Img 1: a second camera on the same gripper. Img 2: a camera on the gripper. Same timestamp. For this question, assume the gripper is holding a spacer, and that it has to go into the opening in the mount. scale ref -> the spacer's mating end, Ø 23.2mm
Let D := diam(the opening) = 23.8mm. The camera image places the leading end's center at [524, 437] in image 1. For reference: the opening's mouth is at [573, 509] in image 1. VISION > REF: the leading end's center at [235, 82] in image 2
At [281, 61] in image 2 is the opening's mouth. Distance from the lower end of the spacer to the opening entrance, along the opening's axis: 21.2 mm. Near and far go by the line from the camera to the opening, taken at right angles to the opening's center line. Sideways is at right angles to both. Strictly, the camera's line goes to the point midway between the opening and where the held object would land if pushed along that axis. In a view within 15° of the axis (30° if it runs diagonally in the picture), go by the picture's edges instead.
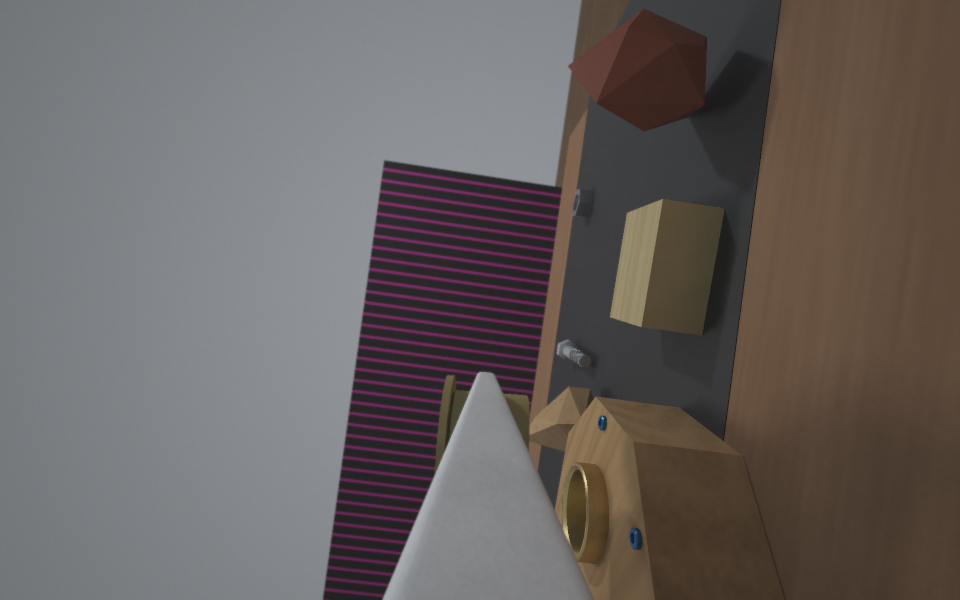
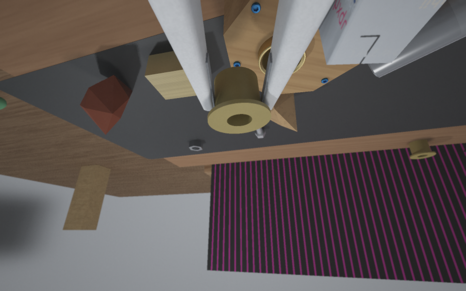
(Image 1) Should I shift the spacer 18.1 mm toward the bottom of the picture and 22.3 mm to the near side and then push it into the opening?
No. That move goes the wrong way. Tilt the spacer's tail end 3 degrees toward the top of the picture and 4 degrees to the near side, pivoting on its leading end. Move the spacer 18.1 mm toward the bottom of the picture and 22.3 mm to the far side. Then push it straight in.
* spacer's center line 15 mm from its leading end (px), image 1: [471, 433]
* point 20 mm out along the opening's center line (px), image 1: [511, 501]
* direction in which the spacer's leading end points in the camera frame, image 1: [1.00, 0.07, -0.01]
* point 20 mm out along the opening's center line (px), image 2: [284, 88]
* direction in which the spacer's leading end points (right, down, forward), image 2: [-0.08, -0.93, 0.35]
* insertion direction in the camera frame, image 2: [0.00, -0.92, 0.38]
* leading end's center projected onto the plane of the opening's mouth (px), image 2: [235, 52]
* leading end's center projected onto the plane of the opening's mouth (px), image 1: [598, 446]

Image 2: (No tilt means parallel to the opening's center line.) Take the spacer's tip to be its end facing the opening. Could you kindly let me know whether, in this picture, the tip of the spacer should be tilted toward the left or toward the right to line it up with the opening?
The tip should be tilted toward the right.

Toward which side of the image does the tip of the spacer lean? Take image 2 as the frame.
Left
